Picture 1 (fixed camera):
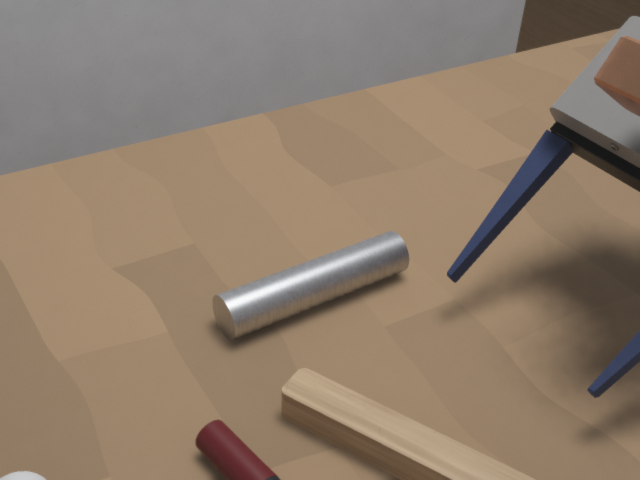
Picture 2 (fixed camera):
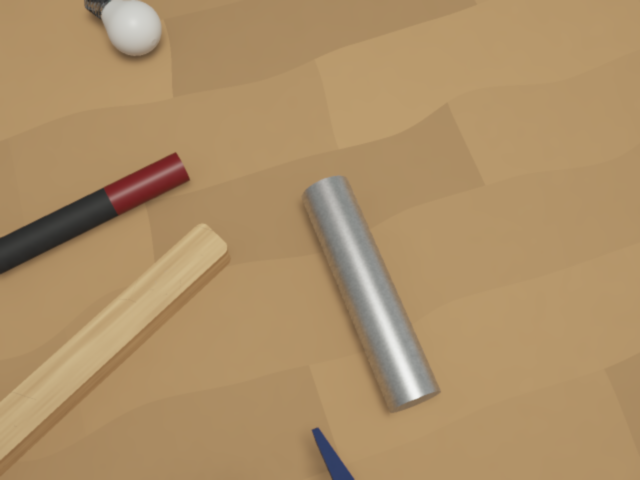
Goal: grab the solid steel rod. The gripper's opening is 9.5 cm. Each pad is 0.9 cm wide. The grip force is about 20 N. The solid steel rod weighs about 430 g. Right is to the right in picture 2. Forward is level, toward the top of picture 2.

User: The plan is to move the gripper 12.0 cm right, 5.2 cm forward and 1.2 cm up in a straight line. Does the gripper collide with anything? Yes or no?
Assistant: No
